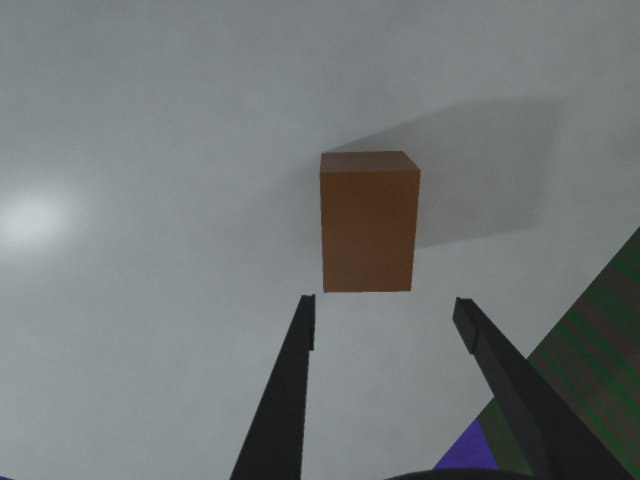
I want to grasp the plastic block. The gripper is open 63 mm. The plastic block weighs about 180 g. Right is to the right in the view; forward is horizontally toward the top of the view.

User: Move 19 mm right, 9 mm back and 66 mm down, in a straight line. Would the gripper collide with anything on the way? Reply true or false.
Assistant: true

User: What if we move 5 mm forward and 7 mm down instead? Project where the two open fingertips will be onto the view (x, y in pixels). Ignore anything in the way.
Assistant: (316, 286) and (450, 289)

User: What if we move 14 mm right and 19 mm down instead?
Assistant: (344, 283) and (469, 286)

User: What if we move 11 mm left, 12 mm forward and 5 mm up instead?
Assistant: (289, 288) and (435, 291)

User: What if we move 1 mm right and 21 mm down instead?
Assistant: (319, 281) and (443, 283)
